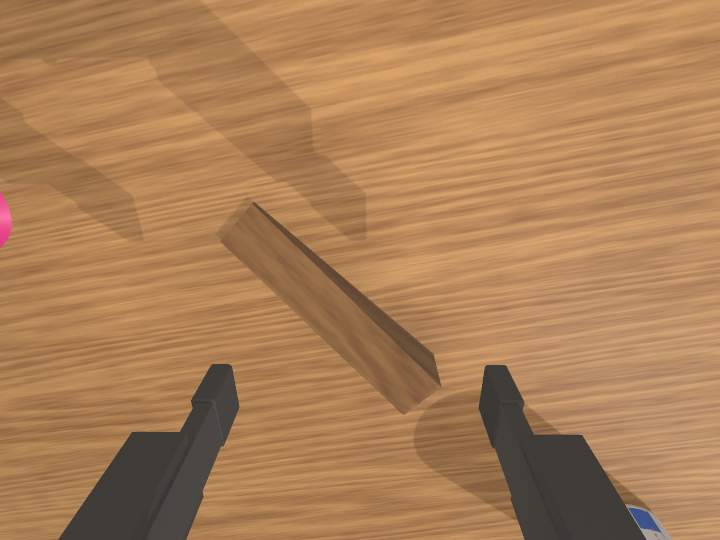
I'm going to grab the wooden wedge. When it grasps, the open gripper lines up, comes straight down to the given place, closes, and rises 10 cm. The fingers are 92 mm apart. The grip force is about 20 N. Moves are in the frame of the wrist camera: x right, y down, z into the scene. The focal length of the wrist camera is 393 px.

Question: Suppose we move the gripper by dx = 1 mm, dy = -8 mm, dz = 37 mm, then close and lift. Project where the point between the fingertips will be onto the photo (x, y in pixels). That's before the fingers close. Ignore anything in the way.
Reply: [361, 346]

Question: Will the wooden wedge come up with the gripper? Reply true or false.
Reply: false

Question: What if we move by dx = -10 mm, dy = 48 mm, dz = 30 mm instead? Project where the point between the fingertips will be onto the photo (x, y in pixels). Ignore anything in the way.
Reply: [336, 473]

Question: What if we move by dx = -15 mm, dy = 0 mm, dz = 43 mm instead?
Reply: [327, 360]

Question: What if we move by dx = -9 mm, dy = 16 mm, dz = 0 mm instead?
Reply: [334, 430]
